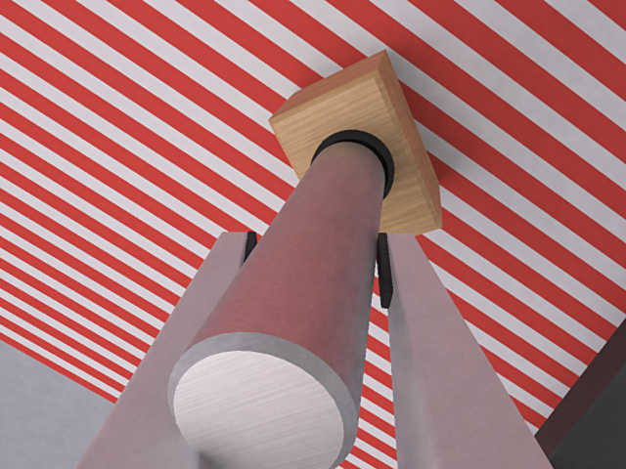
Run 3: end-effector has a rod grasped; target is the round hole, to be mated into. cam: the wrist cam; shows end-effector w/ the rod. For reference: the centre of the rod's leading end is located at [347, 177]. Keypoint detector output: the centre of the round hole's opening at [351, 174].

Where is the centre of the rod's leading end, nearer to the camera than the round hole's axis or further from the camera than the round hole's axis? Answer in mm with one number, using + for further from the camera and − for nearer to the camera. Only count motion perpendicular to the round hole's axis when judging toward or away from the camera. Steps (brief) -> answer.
Tip at [347, 177], round hole at [351, 174]
Gap along the axis ≈ 2.9 mm
Pushed straight in, it lands at [348, 174]
Its miss has a component of 0.7 px further from the camera
Scale that way ≈ 2.64 px/mm
Offset = 0.7 / 2.64 = 0.3 mm
Answer: 0.3
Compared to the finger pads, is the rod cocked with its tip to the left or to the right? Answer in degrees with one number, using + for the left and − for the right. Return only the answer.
-9
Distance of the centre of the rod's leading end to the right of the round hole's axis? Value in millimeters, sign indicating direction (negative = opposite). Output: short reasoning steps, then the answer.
Tip at [347, 177], round hole at [351, 174]
Gap along the axis ≈ 2.9 mm
Pushed straight in, it lands at [348, 174]
Its miss has a component of 2.6 px to the left
Scale that way ≈ 2.86 px/mm
Offset = 2.6 / 2.86 = 0.9 mm
Answer: -0.9
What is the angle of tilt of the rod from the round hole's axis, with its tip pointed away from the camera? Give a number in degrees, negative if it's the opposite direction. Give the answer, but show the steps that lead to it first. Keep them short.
If it were straight, the rod would be seen about 24° from end-on
It's seen about 17° from end-on
Its tail end leans 24 - 17 = 7° nearer to the camera, so its tip points further from the camera
Answer: 7
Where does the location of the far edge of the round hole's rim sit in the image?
[340, 206]
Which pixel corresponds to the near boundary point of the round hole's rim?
[362, 140]
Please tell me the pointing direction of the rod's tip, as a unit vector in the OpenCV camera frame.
[0.17, -0.38, 0.91]
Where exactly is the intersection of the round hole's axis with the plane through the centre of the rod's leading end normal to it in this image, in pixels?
[350, 178]
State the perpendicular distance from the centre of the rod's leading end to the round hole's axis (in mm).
0.9
